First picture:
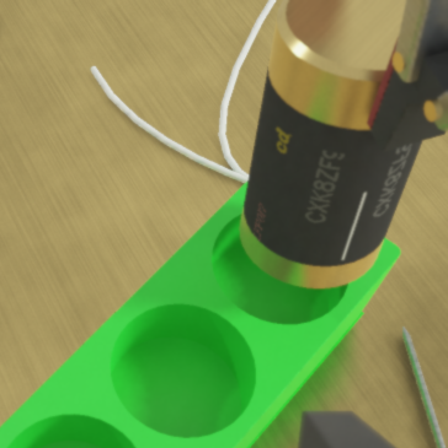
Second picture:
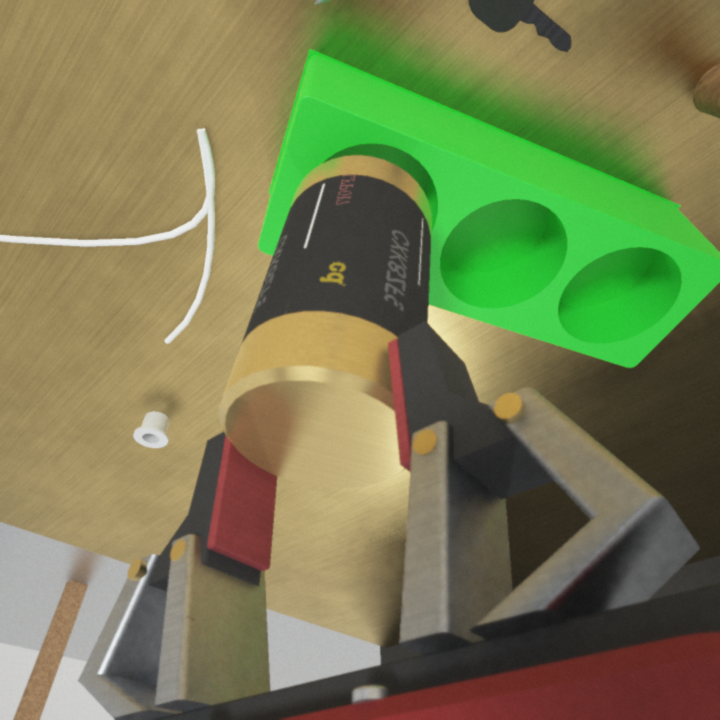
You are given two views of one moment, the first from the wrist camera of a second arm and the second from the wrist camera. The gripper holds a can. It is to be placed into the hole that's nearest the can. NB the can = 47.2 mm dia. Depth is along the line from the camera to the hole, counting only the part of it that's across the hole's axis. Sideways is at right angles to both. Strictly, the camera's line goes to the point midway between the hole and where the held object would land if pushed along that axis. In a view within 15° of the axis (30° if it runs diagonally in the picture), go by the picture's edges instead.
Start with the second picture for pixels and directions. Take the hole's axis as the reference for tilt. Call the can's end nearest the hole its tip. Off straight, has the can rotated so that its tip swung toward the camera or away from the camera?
Toward the camera
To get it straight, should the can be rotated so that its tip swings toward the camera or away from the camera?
Away from the camera
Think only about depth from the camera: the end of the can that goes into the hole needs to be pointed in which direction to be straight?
Away from the camera
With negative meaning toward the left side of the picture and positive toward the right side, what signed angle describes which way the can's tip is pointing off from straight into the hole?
+7°
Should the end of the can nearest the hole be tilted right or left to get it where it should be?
left
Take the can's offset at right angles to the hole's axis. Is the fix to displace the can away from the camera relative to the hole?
Yes
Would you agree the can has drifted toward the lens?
Yes
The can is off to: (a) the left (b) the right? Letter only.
a
